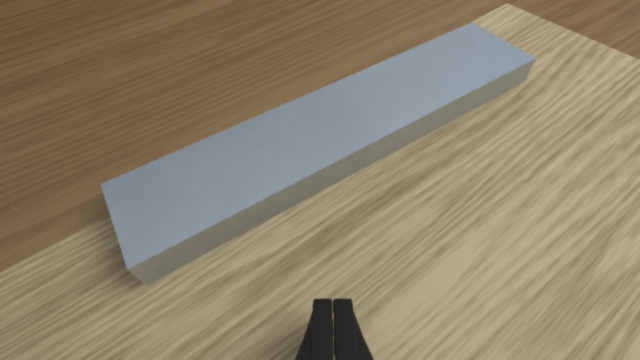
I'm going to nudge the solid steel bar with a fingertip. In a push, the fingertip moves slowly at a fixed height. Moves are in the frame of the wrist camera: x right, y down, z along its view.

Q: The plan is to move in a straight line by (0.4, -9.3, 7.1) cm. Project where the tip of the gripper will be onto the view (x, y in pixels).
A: (336, 77)

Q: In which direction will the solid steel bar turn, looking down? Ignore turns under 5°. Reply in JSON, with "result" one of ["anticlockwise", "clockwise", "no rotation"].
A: {"result": "clockwise"}

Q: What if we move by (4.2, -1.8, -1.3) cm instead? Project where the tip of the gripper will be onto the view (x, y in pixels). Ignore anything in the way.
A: (490, 267)
